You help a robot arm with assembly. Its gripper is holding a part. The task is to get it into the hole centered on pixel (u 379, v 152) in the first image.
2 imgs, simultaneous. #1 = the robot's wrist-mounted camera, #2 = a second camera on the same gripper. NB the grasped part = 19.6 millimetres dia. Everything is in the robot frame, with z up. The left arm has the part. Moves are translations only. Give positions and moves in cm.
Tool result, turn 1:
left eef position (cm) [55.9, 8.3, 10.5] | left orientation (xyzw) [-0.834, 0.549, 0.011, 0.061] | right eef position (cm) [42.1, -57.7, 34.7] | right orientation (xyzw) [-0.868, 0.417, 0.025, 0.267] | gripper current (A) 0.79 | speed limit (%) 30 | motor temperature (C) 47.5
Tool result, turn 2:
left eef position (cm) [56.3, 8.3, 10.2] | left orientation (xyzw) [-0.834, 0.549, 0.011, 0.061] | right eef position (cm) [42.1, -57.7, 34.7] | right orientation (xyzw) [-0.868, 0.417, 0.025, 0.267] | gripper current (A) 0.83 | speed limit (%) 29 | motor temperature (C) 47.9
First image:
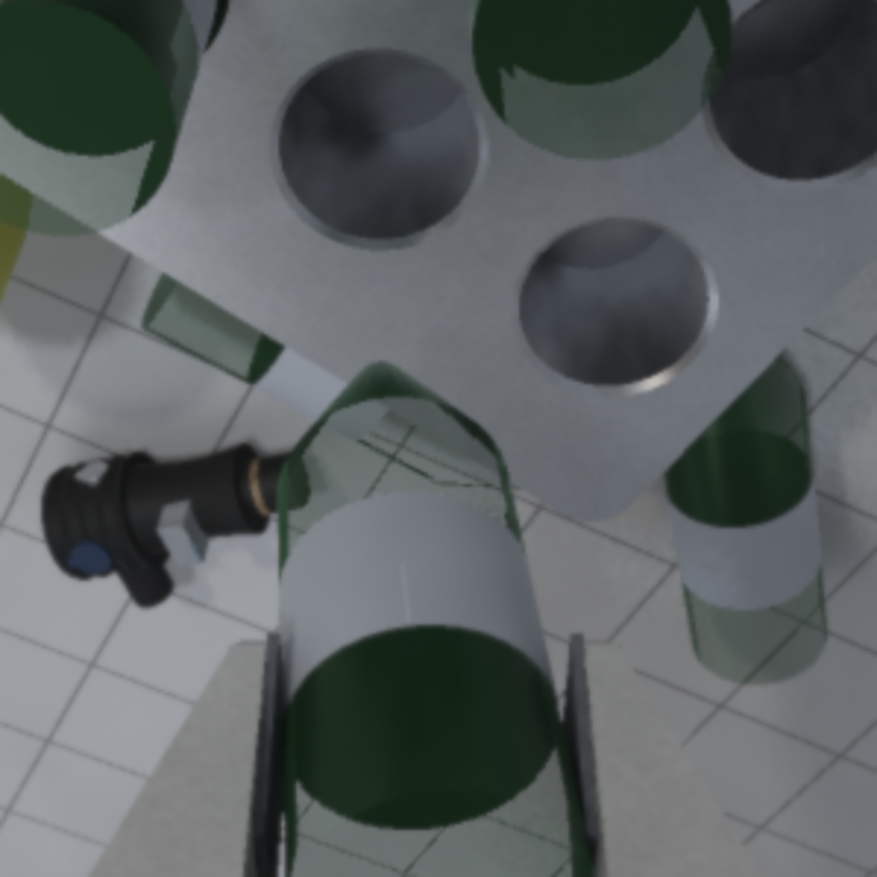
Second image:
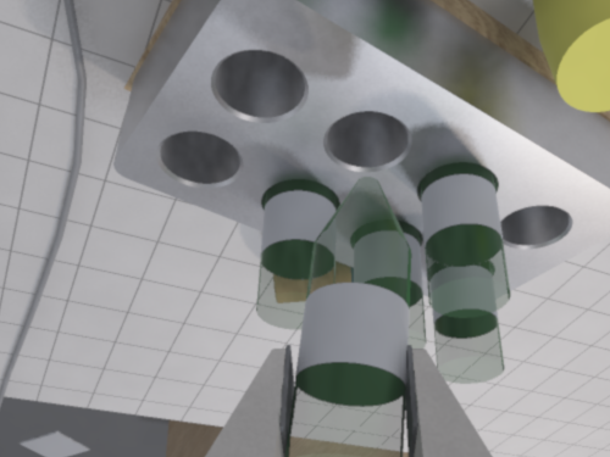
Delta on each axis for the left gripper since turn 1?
[0.4, 0.0, -0.3]

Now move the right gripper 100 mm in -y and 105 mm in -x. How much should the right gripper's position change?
[-10.5, -10.0, 0.0]
